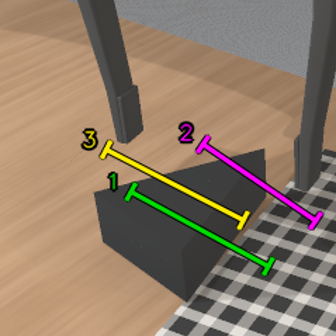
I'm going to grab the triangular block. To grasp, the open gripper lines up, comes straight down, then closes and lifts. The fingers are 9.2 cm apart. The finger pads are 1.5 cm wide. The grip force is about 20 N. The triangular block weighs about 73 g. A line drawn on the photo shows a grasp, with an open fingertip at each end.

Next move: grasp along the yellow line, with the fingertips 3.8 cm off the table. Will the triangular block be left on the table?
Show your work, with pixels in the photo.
Open fingertips: (106, 149) and (243, 220)
Way in: clear.
Between the pads: nothing. They close 0.7 cm short of it.
Answer: Yes.
